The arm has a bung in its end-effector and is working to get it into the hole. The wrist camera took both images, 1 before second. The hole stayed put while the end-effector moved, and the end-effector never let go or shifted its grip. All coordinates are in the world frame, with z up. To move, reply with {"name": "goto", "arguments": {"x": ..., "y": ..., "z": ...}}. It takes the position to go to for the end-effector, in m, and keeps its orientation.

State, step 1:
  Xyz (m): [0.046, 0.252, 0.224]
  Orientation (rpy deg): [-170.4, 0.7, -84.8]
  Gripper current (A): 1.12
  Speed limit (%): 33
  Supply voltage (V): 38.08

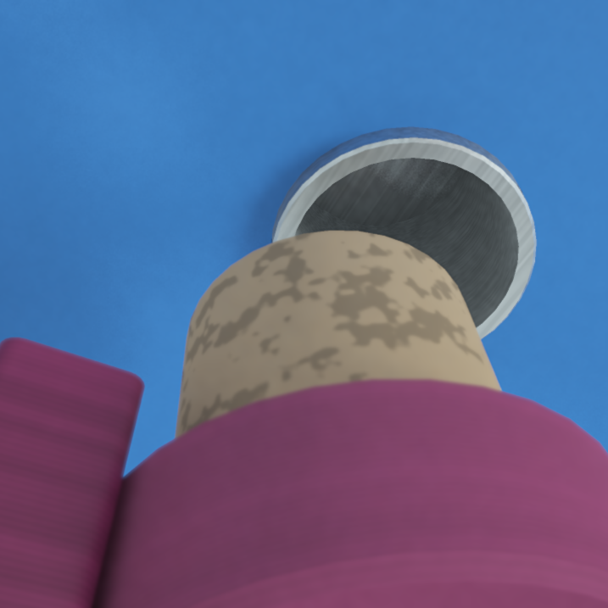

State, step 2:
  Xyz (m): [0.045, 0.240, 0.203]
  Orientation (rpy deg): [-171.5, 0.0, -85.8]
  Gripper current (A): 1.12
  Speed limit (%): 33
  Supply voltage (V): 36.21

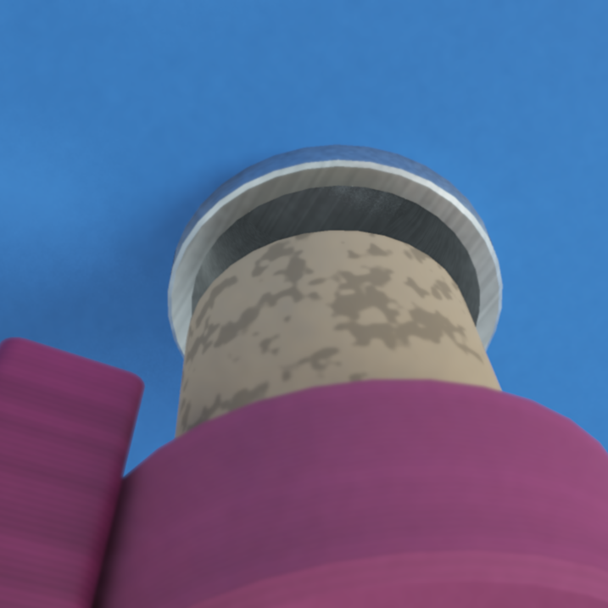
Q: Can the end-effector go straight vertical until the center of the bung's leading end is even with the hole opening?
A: {"name": "goto", "arguments": {"x": 0.045, "y": 0.240, "z": 0.197}}
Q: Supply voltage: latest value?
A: 36.21 V
